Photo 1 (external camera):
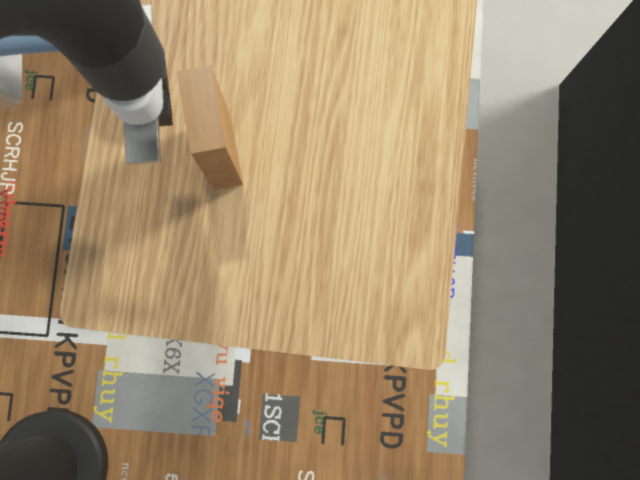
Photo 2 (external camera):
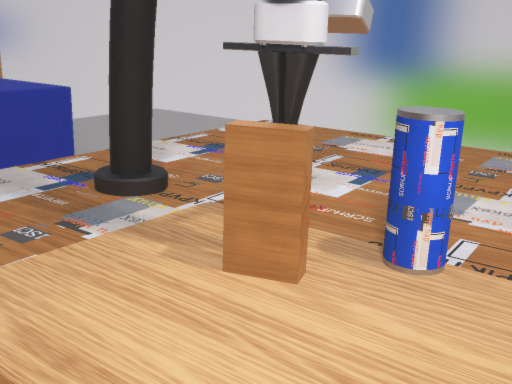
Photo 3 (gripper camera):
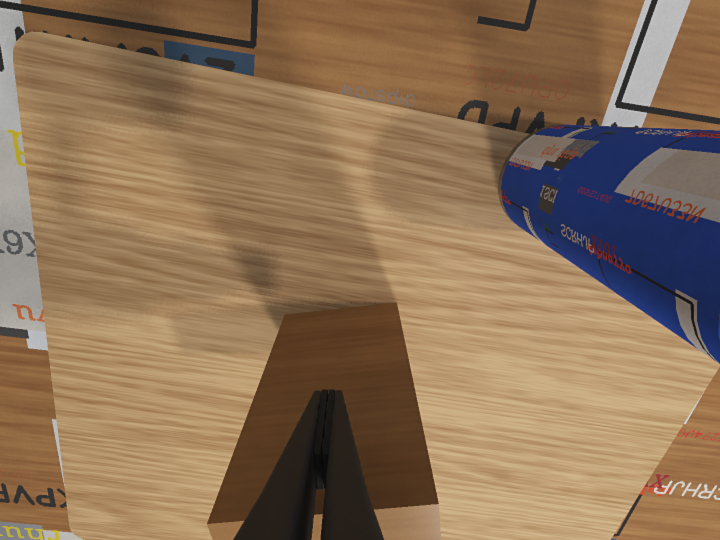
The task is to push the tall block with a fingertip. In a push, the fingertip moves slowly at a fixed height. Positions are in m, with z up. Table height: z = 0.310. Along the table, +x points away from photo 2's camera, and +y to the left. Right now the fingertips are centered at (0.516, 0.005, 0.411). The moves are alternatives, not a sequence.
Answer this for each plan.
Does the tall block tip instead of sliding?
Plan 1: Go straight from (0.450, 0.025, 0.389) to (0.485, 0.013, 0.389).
Yes
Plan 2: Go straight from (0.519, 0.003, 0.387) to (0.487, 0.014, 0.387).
Yes
